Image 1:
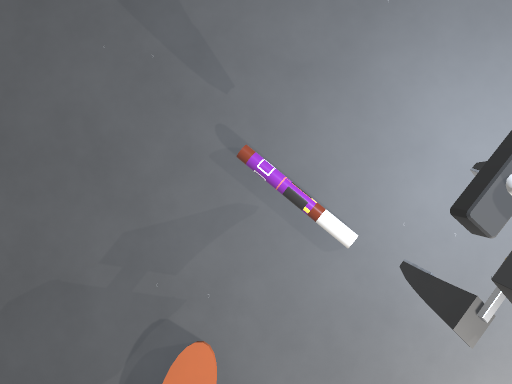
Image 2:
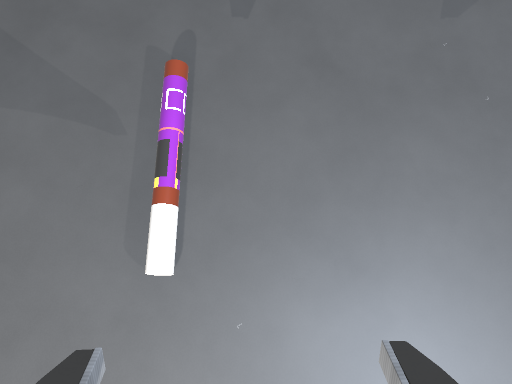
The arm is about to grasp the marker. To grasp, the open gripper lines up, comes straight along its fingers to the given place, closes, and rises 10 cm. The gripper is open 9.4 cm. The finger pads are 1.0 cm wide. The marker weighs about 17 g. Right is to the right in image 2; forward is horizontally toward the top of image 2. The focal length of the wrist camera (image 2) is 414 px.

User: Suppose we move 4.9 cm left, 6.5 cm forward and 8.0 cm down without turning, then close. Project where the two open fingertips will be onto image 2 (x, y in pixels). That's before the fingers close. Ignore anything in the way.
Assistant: (74, 225) and (240, 223)

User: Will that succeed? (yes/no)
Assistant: no

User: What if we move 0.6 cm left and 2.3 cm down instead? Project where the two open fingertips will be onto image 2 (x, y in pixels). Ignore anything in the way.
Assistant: (108, 354) and (347, 347)

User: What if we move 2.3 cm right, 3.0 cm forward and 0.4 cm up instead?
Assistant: (175, 268) and (437, 262)

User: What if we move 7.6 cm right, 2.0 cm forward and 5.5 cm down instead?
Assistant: (304, 305) and (494, 300)

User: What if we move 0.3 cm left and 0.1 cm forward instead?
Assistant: (96, 355) and (372, 348)
